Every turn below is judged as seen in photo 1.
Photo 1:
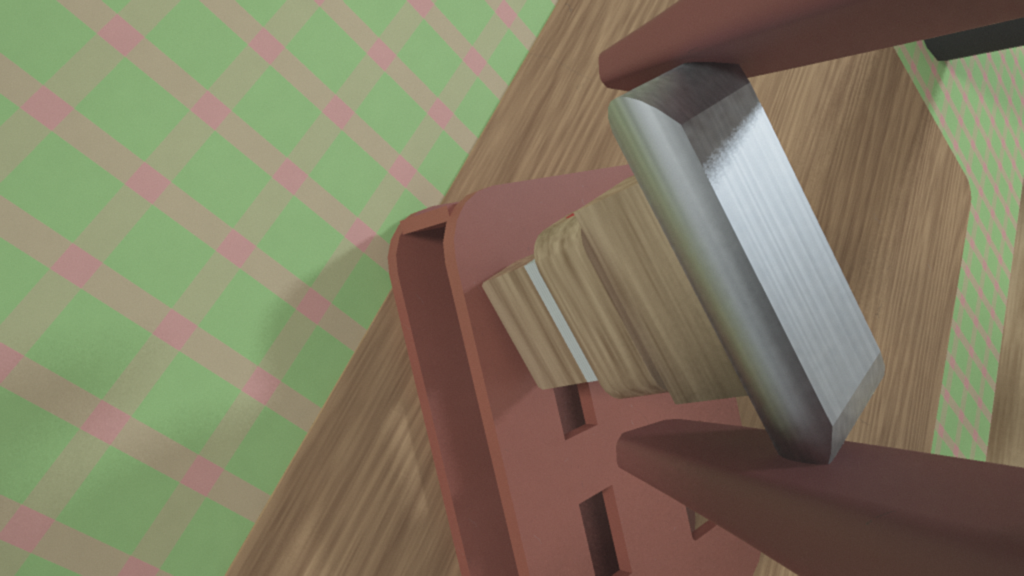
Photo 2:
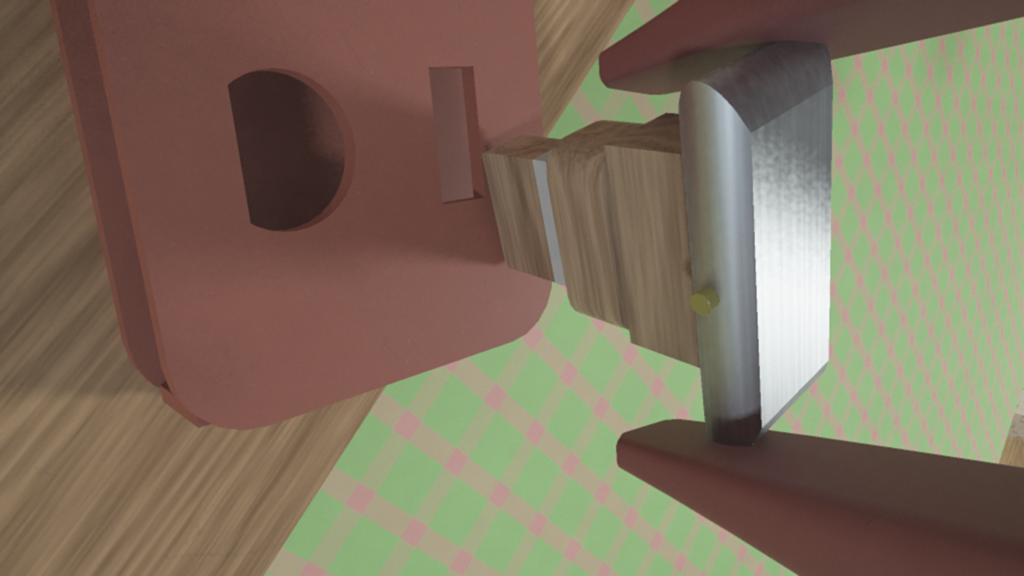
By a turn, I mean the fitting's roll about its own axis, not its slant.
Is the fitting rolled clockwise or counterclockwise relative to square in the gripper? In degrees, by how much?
Counterclockwise, 23 deg
